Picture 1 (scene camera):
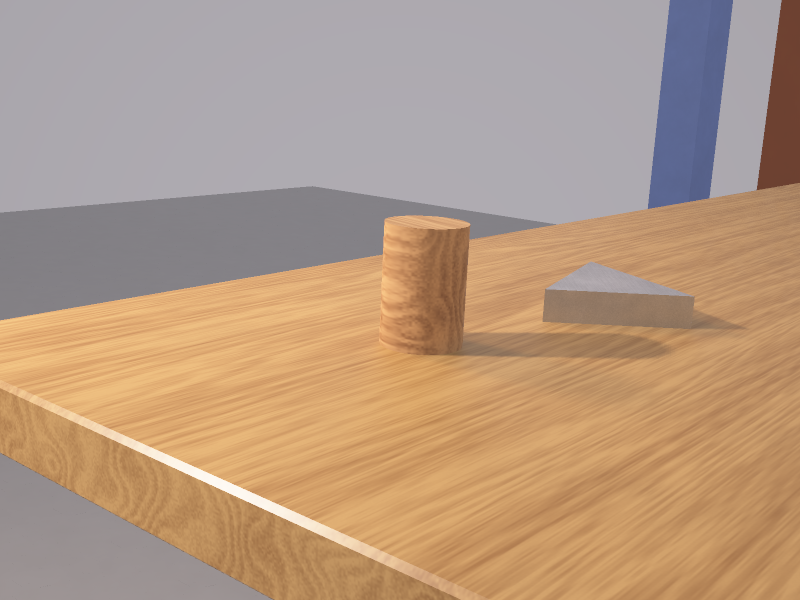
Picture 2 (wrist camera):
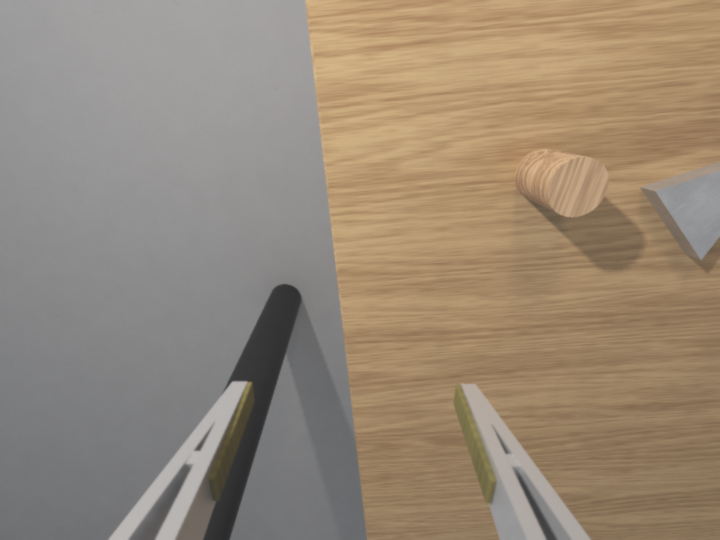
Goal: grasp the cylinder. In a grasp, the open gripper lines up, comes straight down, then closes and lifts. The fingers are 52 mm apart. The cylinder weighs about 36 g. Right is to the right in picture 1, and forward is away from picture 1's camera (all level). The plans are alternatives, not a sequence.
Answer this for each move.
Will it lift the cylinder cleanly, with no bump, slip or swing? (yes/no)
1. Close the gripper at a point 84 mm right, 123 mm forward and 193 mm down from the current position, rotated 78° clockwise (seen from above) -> yes
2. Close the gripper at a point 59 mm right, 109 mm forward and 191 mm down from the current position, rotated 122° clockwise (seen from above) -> no
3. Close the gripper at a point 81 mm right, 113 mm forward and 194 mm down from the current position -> yes
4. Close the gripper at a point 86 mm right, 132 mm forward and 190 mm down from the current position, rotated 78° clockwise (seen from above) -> no
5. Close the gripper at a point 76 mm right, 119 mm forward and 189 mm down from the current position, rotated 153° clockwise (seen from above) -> yes
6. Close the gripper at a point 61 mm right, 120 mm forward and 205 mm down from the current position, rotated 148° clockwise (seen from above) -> no
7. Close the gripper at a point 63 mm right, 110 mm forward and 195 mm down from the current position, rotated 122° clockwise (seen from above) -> no
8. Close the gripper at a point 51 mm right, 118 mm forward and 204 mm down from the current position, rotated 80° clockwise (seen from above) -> no
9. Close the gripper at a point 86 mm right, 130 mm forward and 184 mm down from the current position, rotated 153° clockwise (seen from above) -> no
